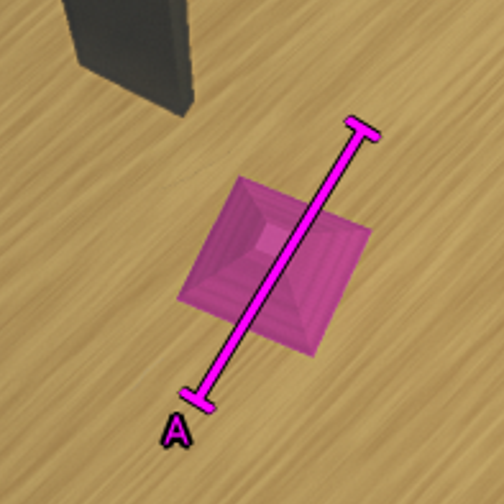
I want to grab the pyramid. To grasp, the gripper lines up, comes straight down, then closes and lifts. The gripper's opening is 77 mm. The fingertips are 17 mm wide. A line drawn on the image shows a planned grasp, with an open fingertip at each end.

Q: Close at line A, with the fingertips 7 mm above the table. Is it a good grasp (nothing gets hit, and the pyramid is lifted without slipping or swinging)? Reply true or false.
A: false
